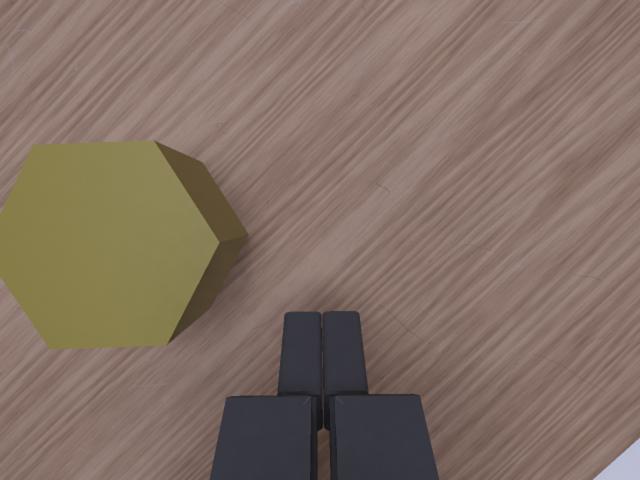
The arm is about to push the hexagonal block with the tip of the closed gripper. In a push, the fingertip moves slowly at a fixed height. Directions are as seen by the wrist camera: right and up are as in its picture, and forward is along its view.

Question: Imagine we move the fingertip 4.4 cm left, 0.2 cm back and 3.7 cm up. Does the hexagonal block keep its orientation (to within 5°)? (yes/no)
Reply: no
